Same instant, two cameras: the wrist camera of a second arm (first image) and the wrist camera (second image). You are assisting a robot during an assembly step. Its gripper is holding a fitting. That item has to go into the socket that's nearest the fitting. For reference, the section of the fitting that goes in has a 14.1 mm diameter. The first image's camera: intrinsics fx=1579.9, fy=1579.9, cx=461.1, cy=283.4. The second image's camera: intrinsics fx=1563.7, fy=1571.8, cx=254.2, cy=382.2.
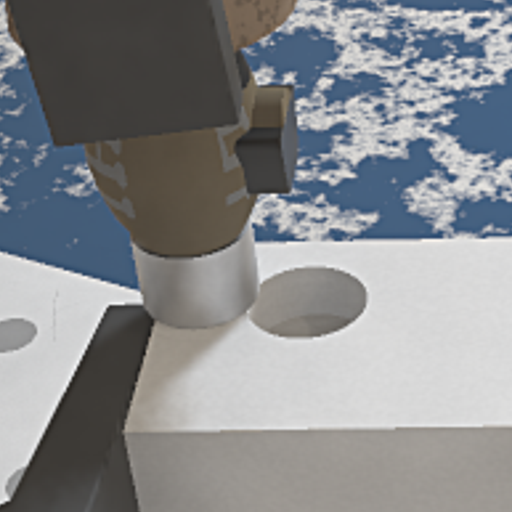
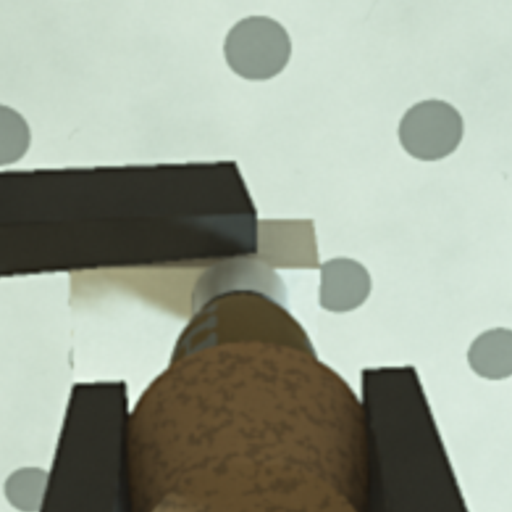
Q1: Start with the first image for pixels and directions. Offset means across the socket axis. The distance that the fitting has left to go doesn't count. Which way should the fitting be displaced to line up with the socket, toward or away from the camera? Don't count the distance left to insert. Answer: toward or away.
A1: toward
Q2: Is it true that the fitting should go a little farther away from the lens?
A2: No
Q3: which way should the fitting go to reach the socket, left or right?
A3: right
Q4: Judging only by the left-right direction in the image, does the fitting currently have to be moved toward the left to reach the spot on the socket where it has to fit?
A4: No
